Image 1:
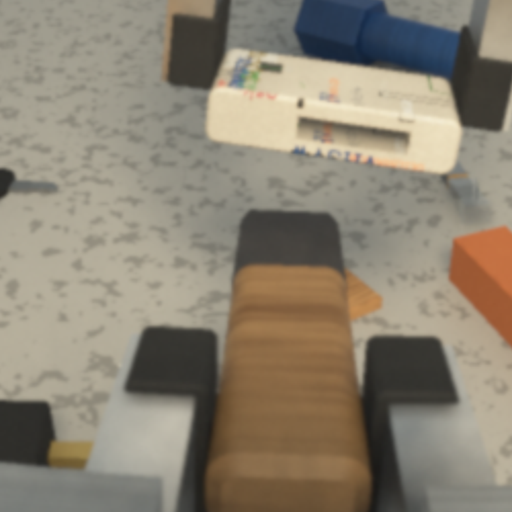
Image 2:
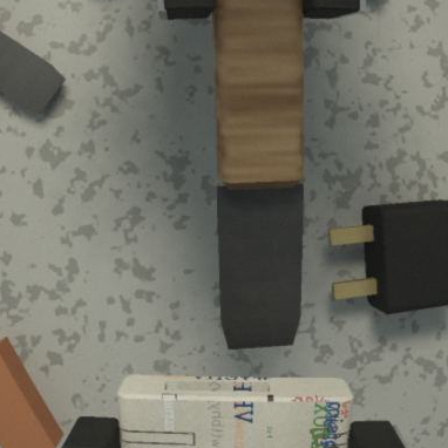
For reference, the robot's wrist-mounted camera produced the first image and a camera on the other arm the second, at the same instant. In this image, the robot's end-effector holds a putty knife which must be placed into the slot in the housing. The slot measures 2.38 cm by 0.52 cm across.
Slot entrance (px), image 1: x=353, y=135
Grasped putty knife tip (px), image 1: x=289, y=212
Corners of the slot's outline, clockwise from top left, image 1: x=298, y=116, x=411, y=132, x=406, y=155, x=295, y=138
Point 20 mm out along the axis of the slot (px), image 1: x=352, y=176
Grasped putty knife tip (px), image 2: x=260, y=346
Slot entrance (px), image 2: x=217, y=386
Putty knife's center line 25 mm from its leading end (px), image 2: x=260, y=254
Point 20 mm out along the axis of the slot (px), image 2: x=218, y=301
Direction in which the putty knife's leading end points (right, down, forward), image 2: [0.03, 0.91, 0.41]
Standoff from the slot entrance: 3.2 mm
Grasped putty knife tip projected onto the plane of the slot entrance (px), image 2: x=260, y=358
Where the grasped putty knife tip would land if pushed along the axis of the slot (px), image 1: x=290, y=205

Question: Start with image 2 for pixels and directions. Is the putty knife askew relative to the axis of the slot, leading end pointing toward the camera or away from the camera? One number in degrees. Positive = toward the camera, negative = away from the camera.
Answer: -9

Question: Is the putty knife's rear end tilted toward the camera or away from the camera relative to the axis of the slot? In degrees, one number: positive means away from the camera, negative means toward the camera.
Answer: -9

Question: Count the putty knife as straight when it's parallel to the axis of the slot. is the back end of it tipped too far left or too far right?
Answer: left

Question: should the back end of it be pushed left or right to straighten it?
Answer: right

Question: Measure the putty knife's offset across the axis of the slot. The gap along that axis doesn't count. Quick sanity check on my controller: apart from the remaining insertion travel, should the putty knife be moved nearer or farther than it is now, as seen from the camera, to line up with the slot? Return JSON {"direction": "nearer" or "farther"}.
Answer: {"direction": "nearer"}

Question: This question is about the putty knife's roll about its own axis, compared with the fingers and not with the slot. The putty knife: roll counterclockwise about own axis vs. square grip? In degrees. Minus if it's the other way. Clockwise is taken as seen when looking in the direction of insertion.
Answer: 0

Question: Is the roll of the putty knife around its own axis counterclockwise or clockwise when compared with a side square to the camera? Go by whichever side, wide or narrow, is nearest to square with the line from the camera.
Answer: Counterclockwise

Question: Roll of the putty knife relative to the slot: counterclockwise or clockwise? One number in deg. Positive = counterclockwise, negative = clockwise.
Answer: 5

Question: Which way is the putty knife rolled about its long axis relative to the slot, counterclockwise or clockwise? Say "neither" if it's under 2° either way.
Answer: Counterclockwise

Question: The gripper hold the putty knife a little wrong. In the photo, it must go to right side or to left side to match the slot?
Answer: Left side

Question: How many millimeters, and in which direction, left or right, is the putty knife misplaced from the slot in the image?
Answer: 10.3 mm, right

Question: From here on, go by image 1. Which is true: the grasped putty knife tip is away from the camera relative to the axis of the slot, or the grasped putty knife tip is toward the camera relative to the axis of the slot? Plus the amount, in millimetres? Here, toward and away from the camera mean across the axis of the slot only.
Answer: 17.5 mm away

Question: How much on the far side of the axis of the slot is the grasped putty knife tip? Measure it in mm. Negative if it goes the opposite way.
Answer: 17.5

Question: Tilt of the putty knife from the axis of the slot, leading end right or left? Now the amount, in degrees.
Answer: 3° left

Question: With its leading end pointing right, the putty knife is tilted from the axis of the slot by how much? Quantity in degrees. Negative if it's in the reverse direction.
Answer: -3
